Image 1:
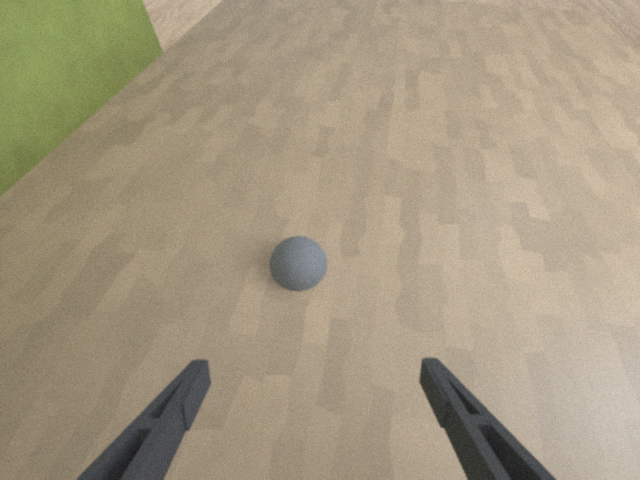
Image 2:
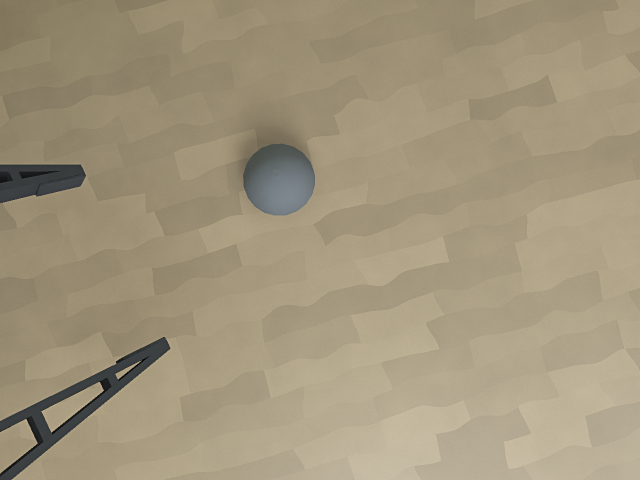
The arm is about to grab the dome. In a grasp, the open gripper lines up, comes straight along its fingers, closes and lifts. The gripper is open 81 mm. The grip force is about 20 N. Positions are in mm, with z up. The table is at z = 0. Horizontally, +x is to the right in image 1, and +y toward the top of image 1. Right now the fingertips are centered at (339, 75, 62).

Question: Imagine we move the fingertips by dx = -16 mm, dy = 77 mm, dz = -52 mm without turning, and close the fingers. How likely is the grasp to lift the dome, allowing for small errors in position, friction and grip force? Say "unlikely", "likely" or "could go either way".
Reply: could go either way

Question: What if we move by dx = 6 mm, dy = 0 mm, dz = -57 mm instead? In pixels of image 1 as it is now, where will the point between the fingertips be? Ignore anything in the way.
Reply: (326, 389)
